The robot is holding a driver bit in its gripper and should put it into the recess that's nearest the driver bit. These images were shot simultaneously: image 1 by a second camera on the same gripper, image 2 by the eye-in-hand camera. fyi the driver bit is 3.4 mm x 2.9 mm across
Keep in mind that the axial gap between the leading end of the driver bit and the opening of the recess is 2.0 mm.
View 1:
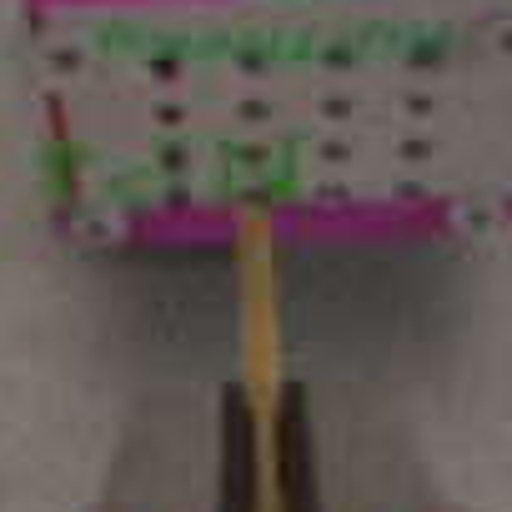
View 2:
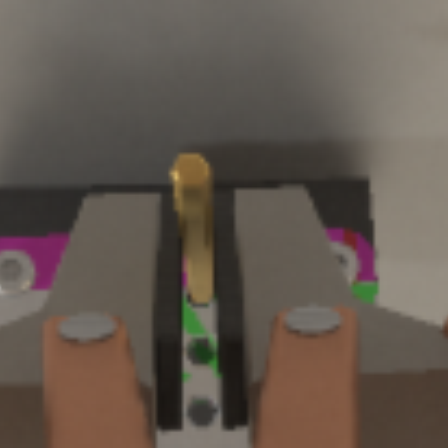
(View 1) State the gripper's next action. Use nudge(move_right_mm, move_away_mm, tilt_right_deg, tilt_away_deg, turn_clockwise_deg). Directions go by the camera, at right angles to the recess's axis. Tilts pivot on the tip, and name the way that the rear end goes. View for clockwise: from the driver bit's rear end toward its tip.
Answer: nudge(0.2, 0.5, -1, 8, 1)
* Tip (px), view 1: (252, 211)
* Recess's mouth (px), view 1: (253, 198)
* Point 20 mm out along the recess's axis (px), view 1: (260, 362)
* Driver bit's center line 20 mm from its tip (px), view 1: (260, 363)
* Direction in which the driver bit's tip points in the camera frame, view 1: [0.01, -0.74, 0.67]
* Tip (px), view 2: (201, 291)
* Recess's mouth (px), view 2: (200, 292)
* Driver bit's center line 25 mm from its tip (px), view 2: (198, 248)
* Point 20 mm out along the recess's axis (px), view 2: (198, 236)
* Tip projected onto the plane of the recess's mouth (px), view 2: (202, 296)
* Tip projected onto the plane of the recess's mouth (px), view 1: (251, 196)
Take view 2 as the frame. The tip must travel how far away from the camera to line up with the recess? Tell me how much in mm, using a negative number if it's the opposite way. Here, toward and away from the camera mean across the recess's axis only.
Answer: 0.5
